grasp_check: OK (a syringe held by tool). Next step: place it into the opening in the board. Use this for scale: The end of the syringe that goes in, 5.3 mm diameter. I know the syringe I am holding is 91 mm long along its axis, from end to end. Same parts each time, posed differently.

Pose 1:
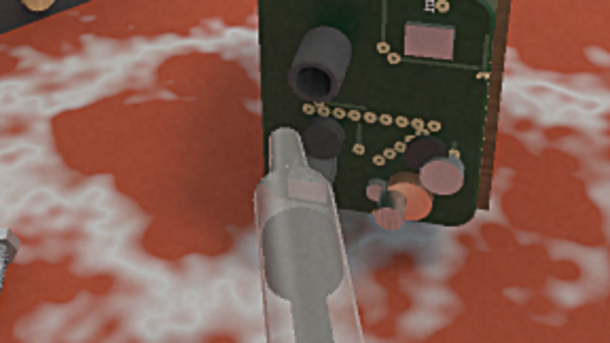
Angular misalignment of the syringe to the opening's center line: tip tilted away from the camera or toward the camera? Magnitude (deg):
away, 7°
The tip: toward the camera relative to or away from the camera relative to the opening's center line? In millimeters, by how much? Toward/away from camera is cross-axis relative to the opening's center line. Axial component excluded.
toward, 2.7 mm
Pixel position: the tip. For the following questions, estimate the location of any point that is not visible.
[284, 140]
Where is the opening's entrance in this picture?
[313, 82]

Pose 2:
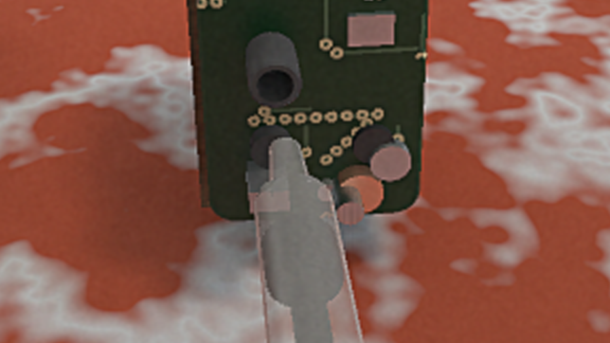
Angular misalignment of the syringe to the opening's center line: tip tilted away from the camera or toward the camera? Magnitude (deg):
toward, 1°
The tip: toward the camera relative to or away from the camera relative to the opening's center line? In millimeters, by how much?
0.0 mm
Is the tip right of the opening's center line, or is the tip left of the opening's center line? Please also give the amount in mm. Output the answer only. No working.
0.0 mm
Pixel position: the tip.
[285, 150]
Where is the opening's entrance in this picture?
[275, 86]

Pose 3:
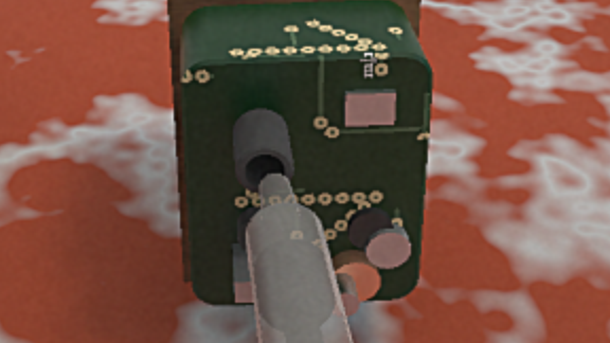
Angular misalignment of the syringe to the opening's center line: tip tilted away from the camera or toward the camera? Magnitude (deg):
away, 5°
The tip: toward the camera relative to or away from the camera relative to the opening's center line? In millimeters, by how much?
away, 1.6 mm
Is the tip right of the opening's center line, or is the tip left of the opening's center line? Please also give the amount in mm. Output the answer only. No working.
right, 1.1 mm
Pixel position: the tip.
[274, 186]
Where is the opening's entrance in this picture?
[264, 171]

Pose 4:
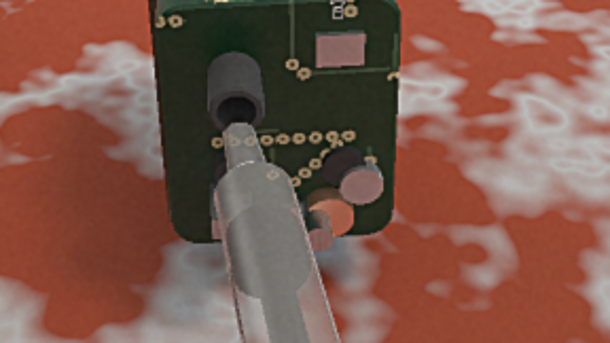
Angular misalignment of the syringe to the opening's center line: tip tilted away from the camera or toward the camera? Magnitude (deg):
toward, 2°
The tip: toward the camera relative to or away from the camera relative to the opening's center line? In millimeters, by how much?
toward, 2.0 mm
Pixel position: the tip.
[239, 135]
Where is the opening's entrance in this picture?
[236, 112]

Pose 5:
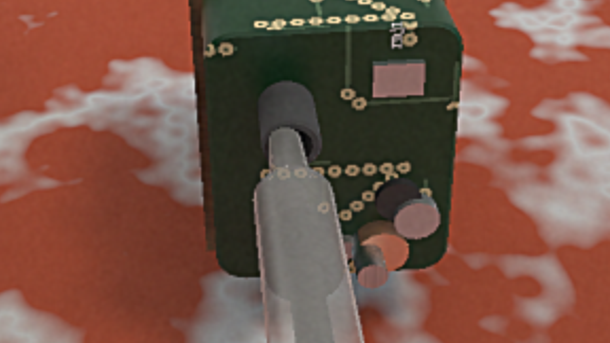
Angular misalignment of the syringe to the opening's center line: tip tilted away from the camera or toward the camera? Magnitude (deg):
0°
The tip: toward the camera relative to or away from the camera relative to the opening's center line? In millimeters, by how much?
toward, 1.3 mm
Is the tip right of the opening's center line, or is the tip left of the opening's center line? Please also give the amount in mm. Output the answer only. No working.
left, 0.9 mm
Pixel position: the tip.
[284, 140]
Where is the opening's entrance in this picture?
[292, 146]

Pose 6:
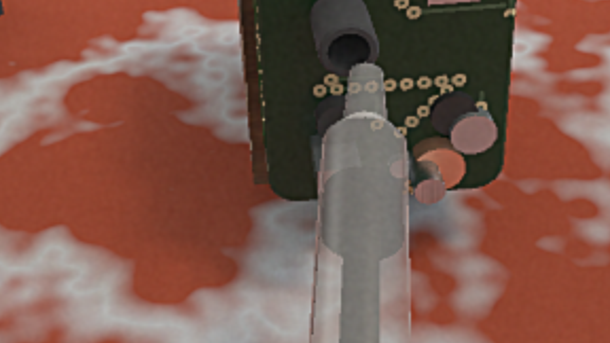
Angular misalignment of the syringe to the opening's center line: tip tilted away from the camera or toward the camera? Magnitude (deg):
toward, 9°
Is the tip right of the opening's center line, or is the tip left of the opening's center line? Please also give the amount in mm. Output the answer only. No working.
right, 1.3 mm
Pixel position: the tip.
[366, 75]
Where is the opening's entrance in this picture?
[349, 51]

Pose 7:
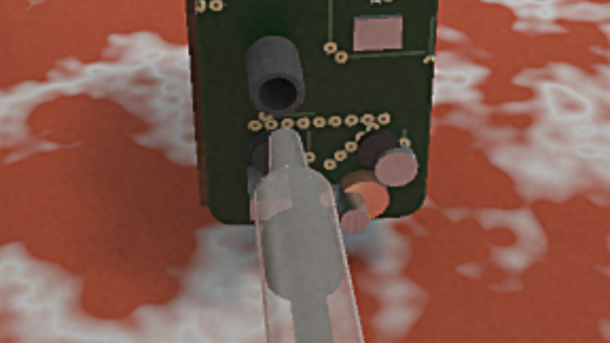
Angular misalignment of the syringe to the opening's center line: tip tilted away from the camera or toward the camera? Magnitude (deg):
0°
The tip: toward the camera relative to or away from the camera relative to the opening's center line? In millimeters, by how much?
0.0 mm
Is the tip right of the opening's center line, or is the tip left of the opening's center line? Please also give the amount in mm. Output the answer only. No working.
0.0 mm
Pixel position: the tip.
[284, 140]
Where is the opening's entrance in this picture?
[277, 94]
